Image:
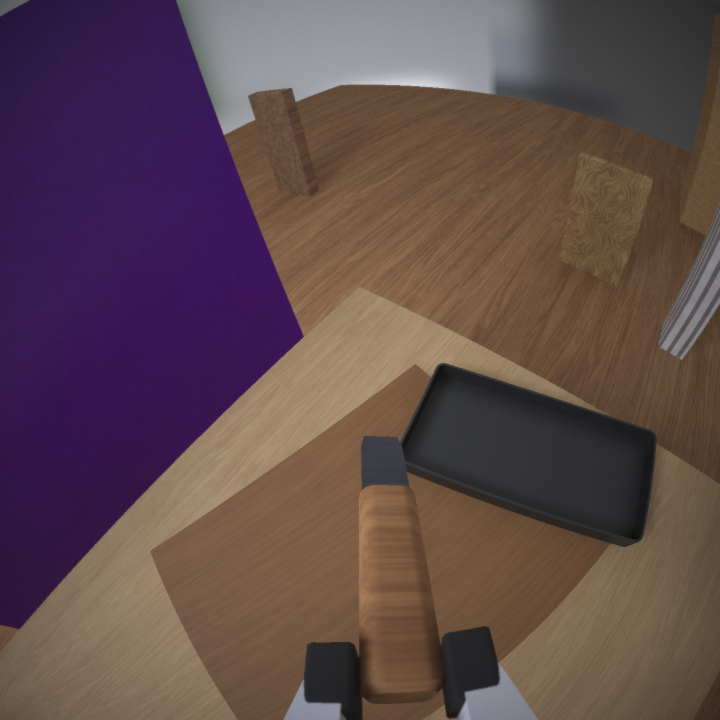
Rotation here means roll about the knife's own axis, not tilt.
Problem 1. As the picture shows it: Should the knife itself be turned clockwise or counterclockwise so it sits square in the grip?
Counterclockwise

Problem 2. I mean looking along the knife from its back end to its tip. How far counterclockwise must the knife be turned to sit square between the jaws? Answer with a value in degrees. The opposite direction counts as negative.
10

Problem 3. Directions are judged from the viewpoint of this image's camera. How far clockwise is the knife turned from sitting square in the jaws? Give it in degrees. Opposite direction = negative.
10
